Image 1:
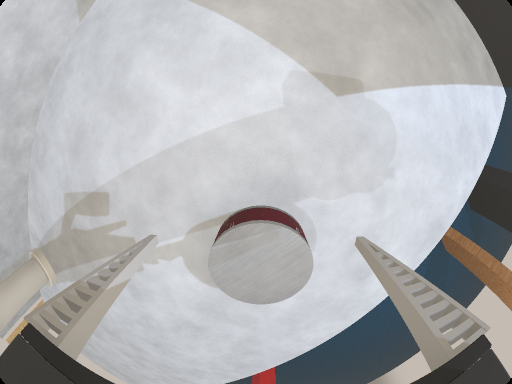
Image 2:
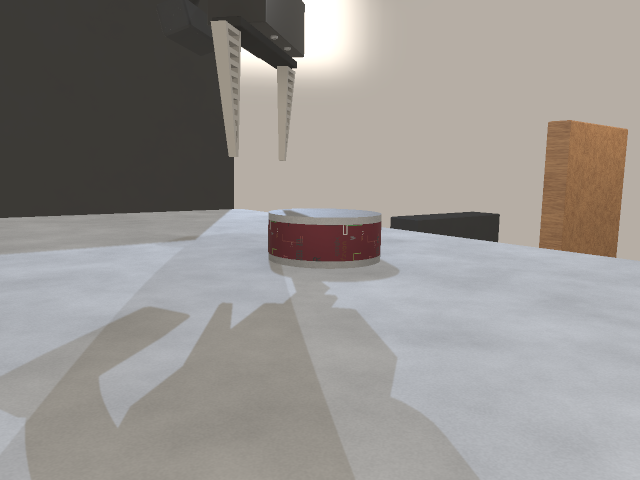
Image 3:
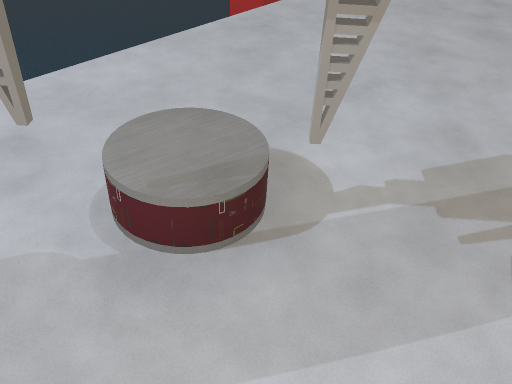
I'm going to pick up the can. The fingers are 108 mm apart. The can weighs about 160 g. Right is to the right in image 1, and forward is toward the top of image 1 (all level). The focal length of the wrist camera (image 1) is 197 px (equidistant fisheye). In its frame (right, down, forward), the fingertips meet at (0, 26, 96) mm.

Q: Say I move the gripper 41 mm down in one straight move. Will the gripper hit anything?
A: No.

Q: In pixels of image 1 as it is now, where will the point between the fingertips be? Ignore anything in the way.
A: (257, 212)

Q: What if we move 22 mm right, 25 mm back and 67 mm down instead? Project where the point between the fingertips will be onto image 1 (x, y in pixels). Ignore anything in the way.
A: (282, 227)
